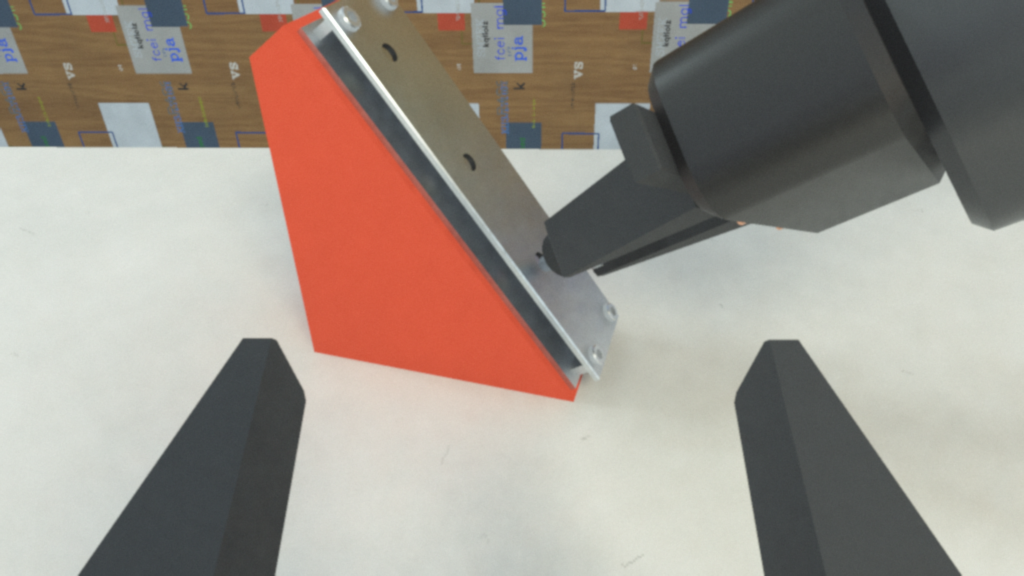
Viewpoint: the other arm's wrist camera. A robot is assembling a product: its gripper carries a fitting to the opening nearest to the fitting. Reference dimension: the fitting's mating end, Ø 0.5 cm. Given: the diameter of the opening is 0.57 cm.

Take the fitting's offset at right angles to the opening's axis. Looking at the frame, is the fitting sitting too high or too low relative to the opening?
Too low
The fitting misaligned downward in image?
Yes
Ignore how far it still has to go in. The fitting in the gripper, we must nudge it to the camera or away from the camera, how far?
Away from the camera, 2.4 mm.
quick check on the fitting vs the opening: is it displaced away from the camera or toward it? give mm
toward the camera, 2.4 mm
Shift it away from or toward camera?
Away
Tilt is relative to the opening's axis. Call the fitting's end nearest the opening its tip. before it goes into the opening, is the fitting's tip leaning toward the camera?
no
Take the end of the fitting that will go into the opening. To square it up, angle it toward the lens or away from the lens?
Toward the lens
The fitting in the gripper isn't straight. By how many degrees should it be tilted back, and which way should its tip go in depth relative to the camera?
19.4°, tip toward the camera
